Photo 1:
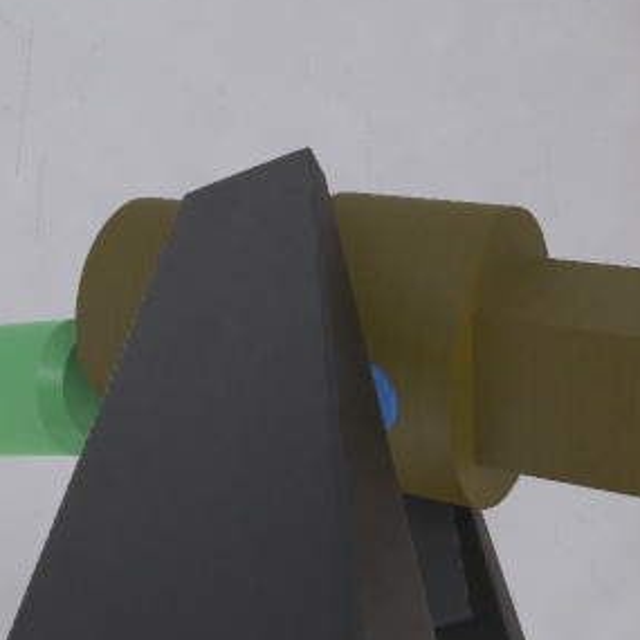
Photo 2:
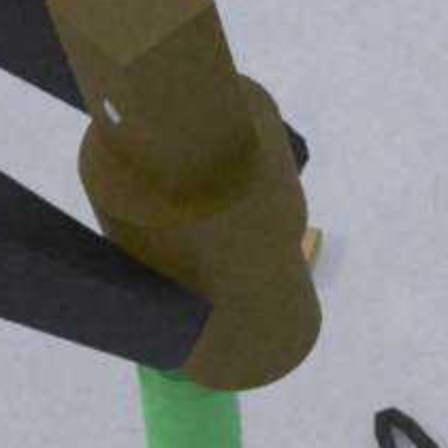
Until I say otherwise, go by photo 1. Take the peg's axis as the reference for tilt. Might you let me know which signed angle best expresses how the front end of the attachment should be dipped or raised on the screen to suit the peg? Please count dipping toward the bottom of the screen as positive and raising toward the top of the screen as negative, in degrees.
+11°
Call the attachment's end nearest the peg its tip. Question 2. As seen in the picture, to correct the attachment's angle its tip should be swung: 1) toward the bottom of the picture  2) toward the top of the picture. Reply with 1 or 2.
1
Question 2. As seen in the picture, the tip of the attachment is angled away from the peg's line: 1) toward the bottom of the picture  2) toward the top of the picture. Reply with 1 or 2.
2
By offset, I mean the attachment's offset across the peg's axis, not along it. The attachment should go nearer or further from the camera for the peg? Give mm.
Nearer, 2 mm.
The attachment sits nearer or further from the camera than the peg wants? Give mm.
Further, 2 mm.
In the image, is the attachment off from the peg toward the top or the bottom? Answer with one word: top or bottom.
top
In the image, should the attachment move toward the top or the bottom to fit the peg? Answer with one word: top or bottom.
bottom
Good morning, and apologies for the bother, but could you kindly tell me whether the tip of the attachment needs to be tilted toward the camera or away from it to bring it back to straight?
Away
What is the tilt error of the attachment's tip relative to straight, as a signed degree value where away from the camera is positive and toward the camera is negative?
-2°
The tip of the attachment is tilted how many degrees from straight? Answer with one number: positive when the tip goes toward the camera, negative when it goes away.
+2°
